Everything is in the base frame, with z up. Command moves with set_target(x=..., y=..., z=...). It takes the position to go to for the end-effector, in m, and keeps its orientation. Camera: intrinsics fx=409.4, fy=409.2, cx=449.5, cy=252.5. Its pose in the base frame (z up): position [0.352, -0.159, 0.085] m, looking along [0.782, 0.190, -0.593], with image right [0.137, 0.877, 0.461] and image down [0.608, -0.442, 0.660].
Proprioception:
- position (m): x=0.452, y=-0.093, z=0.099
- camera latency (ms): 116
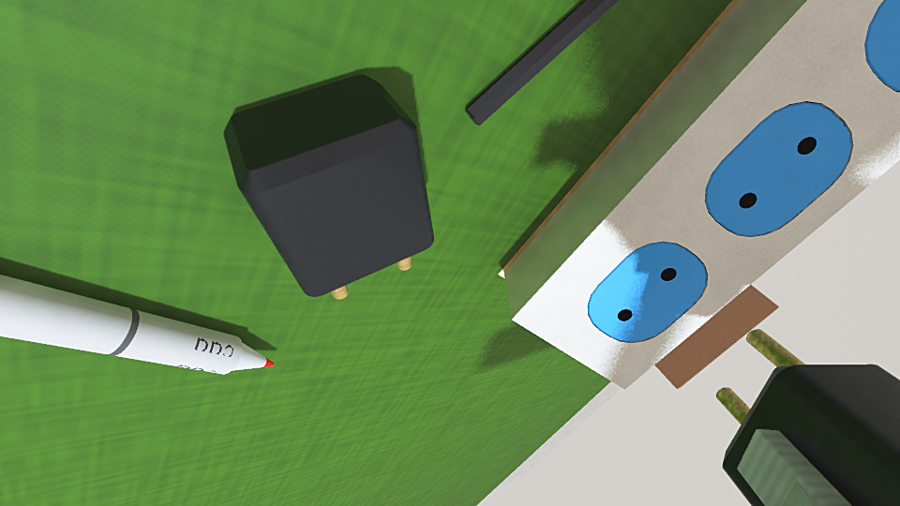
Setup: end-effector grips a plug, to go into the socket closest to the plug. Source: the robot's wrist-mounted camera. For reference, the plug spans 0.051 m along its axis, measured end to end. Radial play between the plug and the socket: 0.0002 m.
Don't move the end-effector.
set_target(x=0.452, y=-0.093, z=0.099)
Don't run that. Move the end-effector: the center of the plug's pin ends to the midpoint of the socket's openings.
set_target(x=0.463, y=-0.090, z=0.068)
